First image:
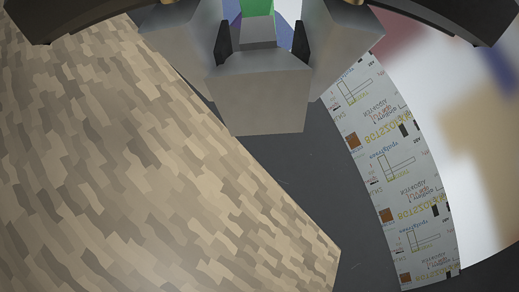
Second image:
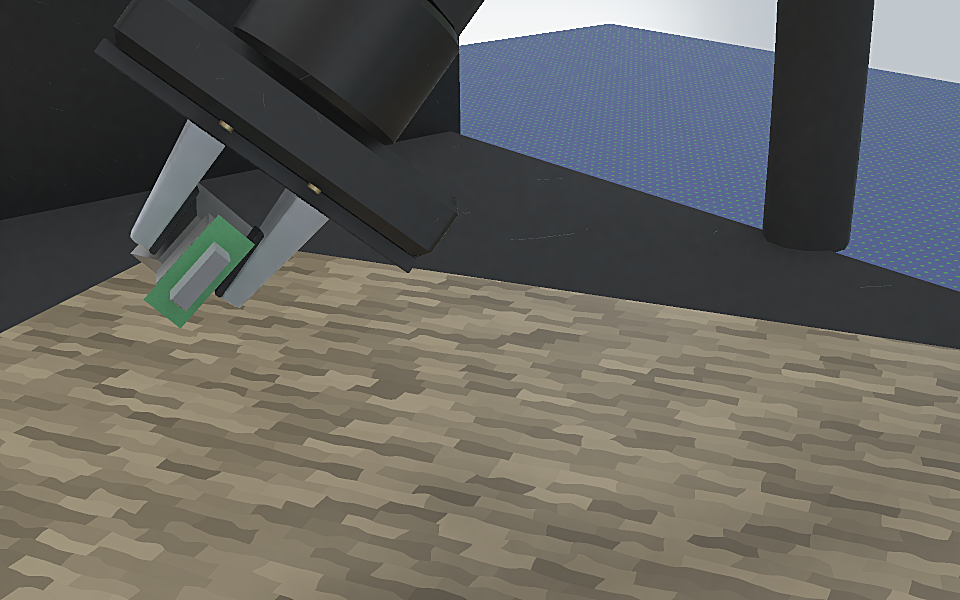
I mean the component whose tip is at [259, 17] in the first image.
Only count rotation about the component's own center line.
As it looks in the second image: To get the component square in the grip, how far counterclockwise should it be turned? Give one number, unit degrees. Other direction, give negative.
6
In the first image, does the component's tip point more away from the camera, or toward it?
Away
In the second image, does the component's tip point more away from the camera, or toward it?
Toward
